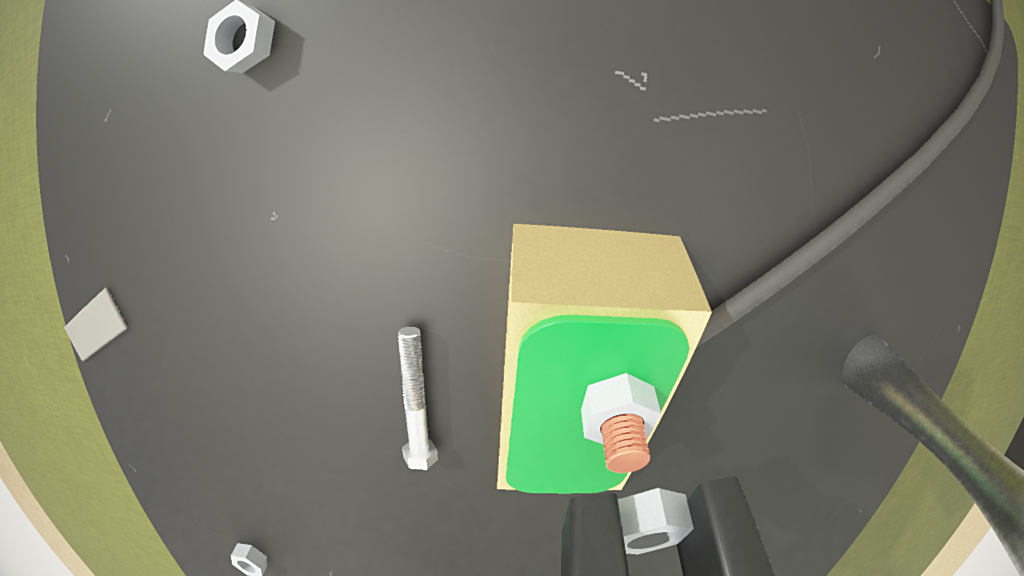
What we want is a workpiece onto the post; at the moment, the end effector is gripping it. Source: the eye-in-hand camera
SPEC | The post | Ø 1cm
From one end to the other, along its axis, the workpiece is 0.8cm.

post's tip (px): [628, 463]
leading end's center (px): [644, 505]
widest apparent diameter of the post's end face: 45 px
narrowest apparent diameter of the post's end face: 20 px
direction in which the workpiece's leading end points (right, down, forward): [-0.02, -0.62, 0.79]
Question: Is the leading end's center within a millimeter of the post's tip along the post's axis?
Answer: no
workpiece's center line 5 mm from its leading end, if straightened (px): [647, 526]
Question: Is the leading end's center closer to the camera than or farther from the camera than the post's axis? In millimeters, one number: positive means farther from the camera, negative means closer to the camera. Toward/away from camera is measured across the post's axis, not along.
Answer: 7.0
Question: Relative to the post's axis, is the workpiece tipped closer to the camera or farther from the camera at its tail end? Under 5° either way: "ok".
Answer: ok
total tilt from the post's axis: 1.8°
